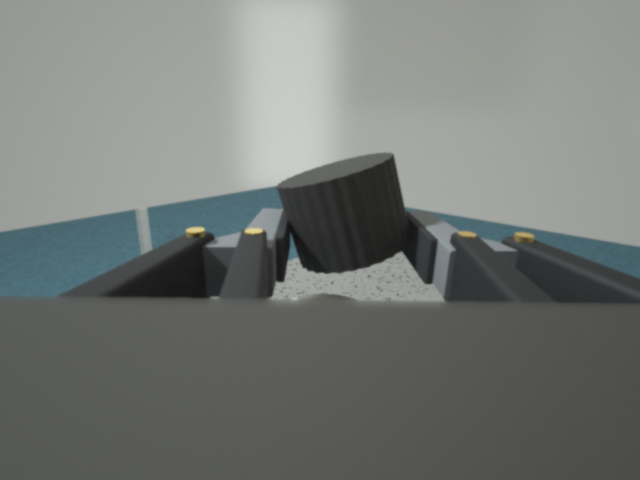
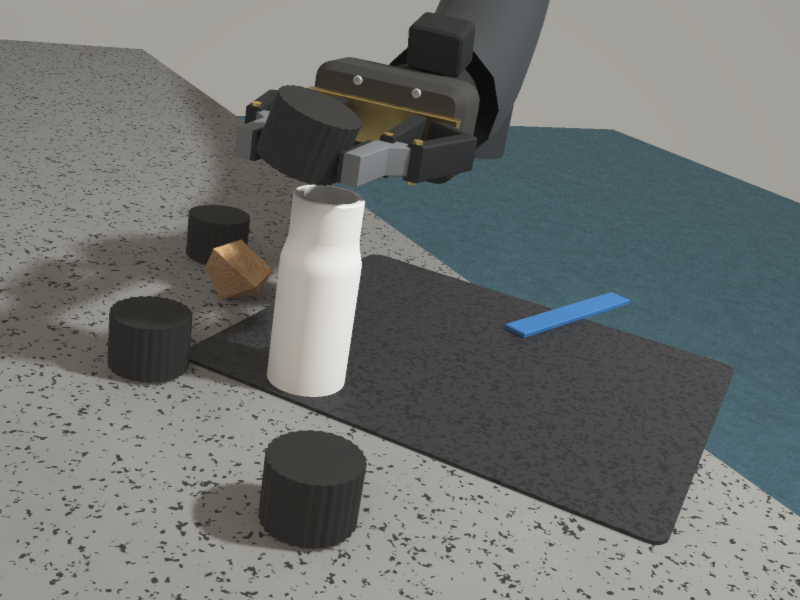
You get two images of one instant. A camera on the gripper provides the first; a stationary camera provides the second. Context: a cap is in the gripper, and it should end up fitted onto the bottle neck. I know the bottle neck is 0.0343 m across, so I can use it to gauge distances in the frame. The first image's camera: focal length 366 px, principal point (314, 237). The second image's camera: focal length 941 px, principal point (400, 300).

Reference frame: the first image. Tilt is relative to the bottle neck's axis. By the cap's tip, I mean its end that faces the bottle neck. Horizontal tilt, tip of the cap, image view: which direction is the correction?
Left
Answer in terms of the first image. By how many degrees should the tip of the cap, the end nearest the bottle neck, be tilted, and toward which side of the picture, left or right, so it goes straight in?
17° to the left
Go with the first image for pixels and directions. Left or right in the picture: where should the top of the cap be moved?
Right
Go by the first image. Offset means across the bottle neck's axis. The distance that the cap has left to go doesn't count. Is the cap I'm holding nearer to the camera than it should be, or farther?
It's farther than it should be.
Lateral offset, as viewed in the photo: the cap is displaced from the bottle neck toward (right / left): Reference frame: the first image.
Right
